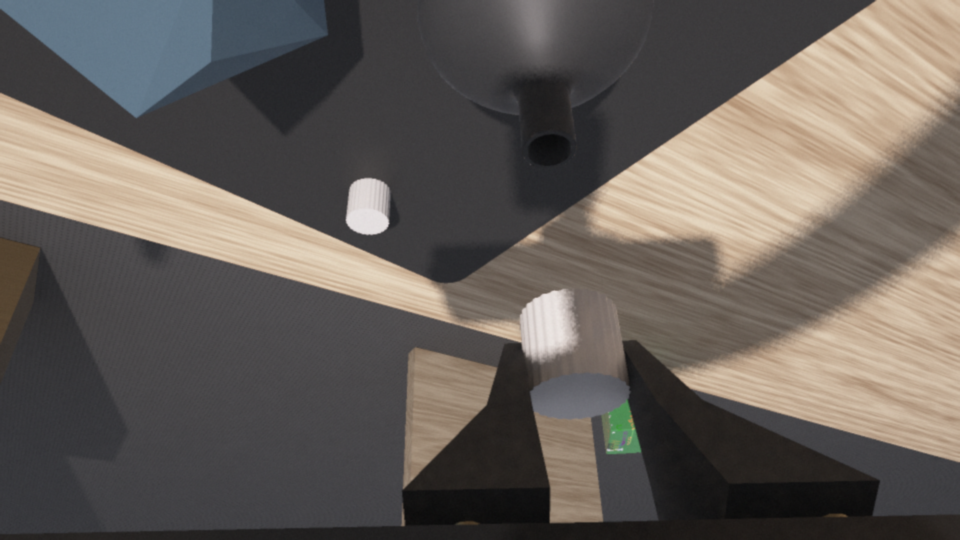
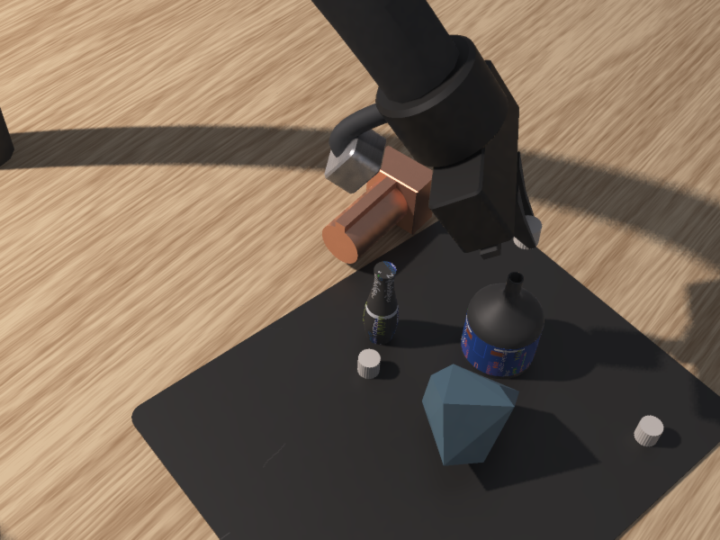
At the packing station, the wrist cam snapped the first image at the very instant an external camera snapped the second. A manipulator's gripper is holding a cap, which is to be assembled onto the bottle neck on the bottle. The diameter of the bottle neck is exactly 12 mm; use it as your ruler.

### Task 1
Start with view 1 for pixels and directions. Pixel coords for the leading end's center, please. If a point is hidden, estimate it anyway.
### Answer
(567, 316)
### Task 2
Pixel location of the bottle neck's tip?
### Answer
(549, 150)
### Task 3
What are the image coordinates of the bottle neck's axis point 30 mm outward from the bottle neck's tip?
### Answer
(561, 262)
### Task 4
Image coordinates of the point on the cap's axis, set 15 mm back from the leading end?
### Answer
(577, 389)
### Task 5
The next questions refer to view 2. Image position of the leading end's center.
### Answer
(526, 240)
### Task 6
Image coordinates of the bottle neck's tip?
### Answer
(516, 277)
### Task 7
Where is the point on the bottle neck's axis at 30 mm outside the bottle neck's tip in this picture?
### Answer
(523, 251)
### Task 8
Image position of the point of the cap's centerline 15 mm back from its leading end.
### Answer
(529, 225)
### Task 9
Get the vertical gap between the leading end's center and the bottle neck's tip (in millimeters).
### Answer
42.1 mm
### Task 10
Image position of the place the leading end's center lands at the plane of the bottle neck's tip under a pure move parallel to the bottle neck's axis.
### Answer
(516, 277)
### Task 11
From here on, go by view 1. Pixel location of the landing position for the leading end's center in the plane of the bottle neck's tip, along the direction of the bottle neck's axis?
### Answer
(549, 150)
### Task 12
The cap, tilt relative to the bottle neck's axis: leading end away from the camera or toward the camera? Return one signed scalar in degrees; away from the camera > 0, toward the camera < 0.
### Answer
2
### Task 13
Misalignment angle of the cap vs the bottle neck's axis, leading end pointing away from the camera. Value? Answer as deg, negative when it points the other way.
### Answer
2
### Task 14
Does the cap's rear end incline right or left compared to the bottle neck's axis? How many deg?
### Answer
Right, 1°
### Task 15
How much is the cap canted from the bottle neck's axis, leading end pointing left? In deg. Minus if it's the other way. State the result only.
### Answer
1
